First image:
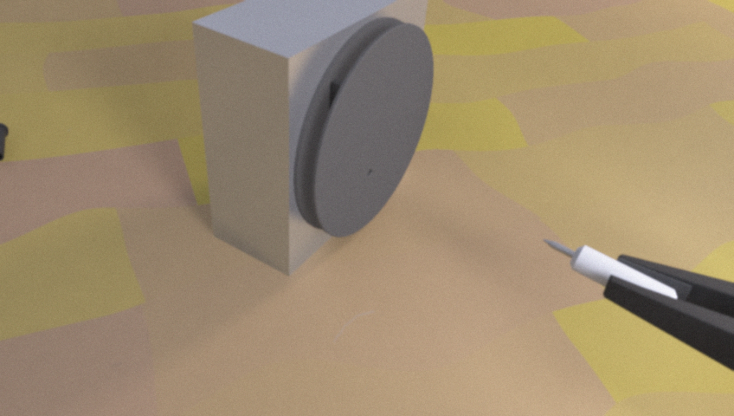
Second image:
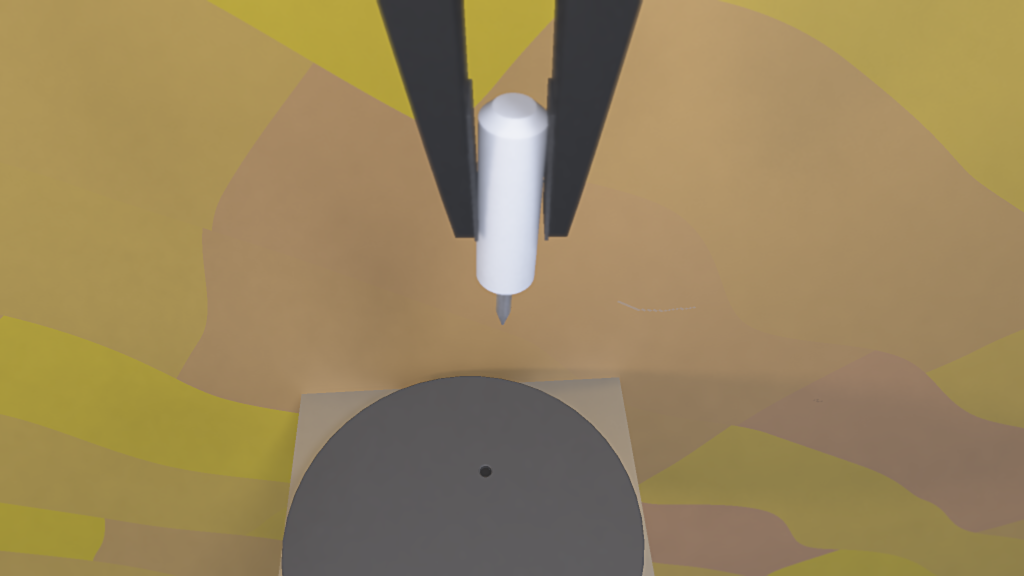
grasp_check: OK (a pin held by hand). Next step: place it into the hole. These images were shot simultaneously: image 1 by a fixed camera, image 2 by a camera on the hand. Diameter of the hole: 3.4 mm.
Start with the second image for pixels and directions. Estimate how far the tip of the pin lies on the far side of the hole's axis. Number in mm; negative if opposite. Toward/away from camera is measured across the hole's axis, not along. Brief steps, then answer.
The second image: tip at (502, 324), hole at (485, 470)
The first image: tip at (543, 239), hole at (370, 173)
Let g be the gap along the axis, d the offset away from the second image's camera, and s the offset to the right in the second image
s ≈ 5.1 mm
In the second image it looks 27.5 mm out along the axis: 0.43 g + 0.9 d - 0.02 s = 27.5
In the first image it looks 71.5 mm out along the axis: 0.92 g + 0.24 d - 0.31 s = 71.5
Solving: g = 81.6 mm, d = -8.3 mm
Final answer: -8.3
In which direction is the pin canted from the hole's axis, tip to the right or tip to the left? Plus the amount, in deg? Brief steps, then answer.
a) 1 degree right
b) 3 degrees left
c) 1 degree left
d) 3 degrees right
Tip at (502, 324)
50 mm back along its center line: (514, 108)
If it were straight, that would be at (500, 120)
The difference has a component of 14.9 px to the right
At about 6.88 px/mm, that's 14.9 / 6.88 = 2.2 mm
Its tail end leans asin(2.2 / 50) = 3° that way, so its tip points to the left
Final answer: b
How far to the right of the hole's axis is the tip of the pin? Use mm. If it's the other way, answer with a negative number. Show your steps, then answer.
Tip at (502, 324), hole at (485, 470)
Gap along the axis ≈ 81.4 mm
Pushed straight in, it lands at (504, 495)
Its miss has a component of 18.0 px to the right
Scale that way ≈ 3.55 px/mm
Offset = 18.0 / 3.55 = 5.1 mm
Final answer: 5.1
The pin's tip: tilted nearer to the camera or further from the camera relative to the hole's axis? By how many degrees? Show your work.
Tip at (502, 324)
50 mm back along its center line: (514, 108)
If it were straight, that would be at (500, 120)
The difference has a component of 12.2 px further from the camera
At about 4.39 px/mm, that's 12.2 / 4.39 = 2.8 mm
Its tail end leans asin(2.8 / 50) = 3° that way, so its tip points nearer to the camera
Final answer: Nearer, 3 degrees
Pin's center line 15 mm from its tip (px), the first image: (579, 258)
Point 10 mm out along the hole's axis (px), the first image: (389, 181)
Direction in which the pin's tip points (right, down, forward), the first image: [-0.82, -0.45, 0.36]
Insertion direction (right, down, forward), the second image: [0.00, 0.63, 0.78]
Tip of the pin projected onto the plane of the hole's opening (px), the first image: (365, 163)
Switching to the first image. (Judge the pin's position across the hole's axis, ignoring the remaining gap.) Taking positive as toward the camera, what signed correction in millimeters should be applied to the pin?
-8.8 mm
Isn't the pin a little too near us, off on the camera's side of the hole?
Yes
